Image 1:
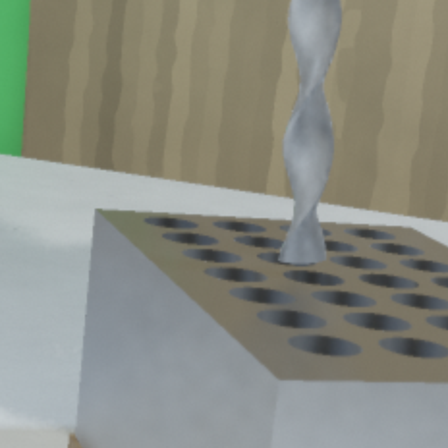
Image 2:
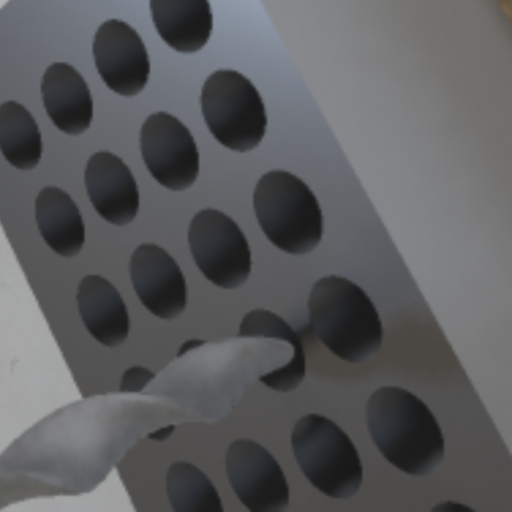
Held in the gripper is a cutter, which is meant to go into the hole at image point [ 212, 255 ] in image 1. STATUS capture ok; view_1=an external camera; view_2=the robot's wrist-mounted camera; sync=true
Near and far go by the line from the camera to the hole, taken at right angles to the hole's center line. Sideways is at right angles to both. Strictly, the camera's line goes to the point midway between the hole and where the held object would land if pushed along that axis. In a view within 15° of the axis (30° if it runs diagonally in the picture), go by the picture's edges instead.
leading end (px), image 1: [302, 259]
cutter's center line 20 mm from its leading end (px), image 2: [158, 408]
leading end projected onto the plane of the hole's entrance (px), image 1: [300, 277]
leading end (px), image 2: [267, 355]

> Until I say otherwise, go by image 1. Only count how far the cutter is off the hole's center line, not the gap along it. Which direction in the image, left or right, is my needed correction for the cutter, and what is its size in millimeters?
Left, 15.2 mm

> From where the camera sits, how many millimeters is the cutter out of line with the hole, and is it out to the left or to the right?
15.2 mm, to the right
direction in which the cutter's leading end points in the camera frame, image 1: [-0.04, 0.90, 0.43]
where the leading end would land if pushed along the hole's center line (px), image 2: [283, 343]

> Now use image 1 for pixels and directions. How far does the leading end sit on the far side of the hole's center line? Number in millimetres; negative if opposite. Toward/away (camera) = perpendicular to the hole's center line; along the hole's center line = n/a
-9.4

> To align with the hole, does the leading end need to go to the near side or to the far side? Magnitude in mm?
far side, 9.4 mm
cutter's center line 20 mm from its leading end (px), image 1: [308, 143]
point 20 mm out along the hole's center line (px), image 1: [224, 140]

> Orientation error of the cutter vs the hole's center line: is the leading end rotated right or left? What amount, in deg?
right, 4°

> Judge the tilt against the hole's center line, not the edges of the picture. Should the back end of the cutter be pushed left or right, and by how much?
Right, 4°
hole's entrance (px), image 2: [404, 430]

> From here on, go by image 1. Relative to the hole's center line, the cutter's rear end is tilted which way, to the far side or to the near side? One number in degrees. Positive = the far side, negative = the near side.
-10

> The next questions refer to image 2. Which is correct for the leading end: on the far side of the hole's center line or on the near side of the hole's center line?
far side
